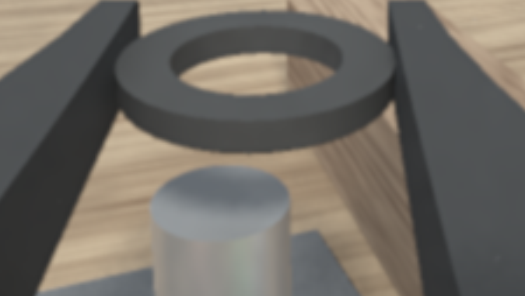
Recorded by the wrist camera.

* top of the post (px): [220, 200]
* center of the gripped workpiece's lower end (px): [257, 87]
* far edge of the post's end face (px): [220, 165]
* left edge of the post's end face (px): [150, 204]
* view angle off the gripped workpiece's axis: 65°
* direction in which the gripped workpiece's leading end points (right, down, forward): [0.00, 0.96, 0.26]
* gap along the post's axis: 0.0183 m
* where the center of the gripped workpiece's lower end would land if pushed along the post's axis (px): [260, 207]

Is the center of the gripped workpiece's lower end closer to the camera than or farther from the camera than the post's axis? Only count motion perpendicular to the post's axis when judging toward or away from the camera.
closer

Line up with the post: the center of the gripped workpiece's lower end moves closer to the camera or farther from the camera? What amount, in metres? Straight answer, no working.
0.0024 m farther

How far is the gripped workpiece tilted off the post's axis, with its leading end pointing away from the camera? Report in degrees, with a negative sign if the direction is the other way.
0

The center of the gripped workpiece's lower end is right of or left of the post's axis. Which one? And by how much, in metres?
0.0055 m right

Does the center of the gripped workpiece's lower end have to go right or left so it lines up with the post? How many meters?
0.0055 m left
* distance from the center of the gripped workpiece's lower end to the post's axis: 0.0060 m
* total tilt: 0°
